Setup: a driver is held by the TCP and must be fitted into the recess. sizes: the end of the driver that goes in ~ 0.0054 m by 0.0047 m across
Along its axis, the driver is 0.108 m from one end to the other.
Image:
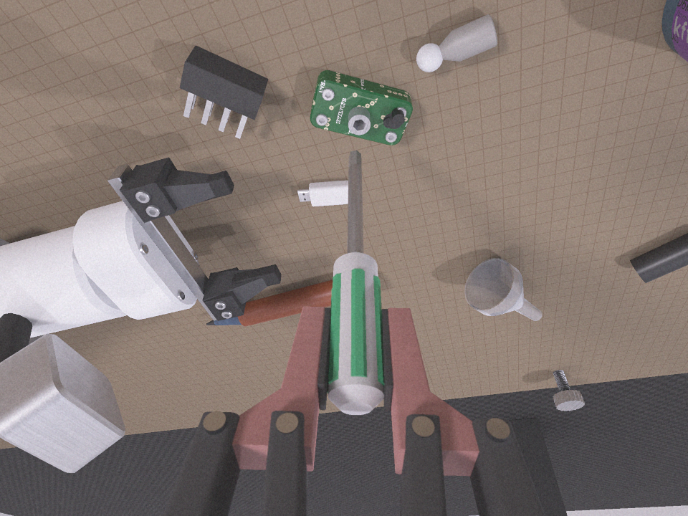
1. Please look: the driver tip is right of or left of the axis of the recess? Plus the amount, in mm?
2.1 mm left
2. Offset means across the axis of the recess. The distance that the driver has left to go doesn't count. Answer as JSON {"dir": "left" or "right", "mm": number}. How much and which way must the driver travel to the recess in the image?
{"dir": "right", "mm": 2.1}
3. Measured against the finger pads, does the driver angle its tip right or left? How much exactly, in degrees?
1° left
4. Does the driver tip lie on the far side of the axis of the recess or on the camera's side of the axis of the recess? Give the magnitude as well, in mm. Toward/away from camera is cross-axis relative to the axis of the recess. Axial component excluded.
2.1 mm to the far side
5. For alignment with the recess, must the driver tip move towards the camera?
Yes
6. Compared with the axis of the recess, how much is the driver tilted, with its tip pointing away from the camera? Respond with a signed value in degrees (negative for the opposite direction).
0
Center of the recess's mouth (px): (359, 125)
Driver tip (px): (355, 155)
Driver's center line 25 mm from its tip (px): (355, 193)
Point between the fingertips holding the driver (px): (356, 320)
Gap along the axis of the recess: 20.1 mm
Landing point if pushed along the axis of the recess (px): (354, 129)
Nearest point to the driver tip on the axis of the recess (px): (360, 150)
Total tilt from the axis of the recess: 0°
